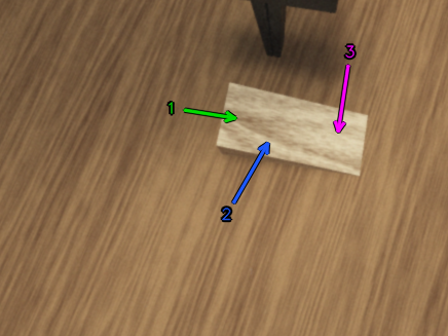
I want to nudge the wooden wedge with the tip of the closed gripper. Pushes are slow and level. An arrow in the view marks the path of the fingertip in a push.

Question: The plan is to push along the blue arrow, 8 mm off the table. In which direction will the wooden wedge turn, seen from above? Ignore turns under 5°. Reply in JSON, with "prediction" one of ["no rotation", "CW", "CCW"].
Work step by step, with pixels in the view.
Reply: The push goes from [233, 202] to [267, 143].
In the view, it goes mostly up.
The center of mass is at [276, 128].
The push's line passes through the center of mass.
Pushing up, through the center of mass, slides it with almost no turn.
Answer: {"prediction": "no rotation"}
